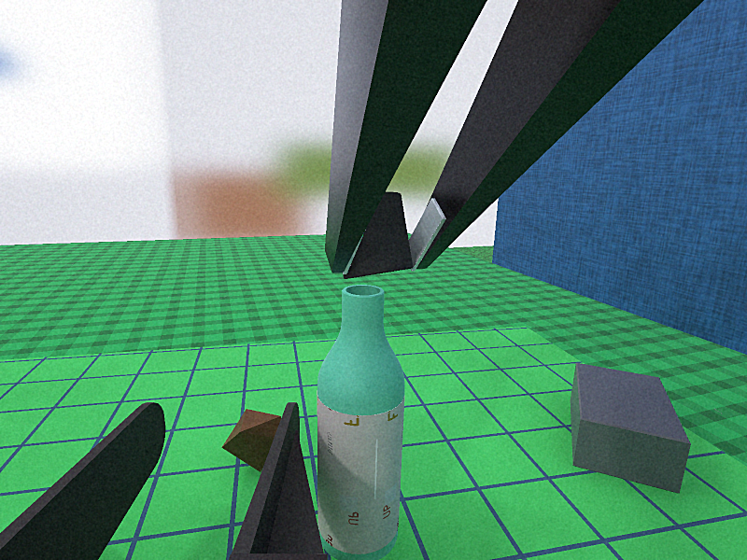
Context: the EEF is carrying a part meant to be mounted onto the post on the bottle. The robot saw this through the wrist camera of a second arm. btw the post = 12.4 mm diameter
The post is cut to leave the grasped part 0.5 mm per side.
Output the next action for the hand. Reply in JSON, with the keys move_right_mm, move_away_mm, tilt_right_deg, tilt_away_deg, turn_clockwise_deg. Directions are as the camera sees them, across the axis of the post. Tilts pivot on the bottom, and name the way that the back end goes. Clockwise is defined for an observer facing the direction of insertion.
{"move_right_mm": -4.0, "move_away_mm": 12.6, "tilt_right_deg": 11, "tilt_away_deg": -15, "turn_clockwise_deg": 0}
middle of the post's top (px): (363, 290)
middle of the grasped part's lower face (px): (378, 273)
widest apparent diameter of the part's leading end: 70 px
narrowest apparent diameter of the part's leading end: 0 px
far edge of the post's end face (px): (363, 284)
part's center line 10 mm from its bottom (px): (372, 235)
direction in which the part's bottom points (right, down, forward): [0.16, 0.99, -0.01]
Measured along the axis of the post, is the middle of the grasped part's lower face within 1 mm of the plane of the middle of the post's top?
no
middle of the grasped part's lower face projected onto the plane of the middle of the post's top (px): (377, 304)
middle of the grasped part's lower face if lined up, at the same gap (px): (363, 262)
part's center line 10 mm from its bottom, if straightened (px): (379, 235)
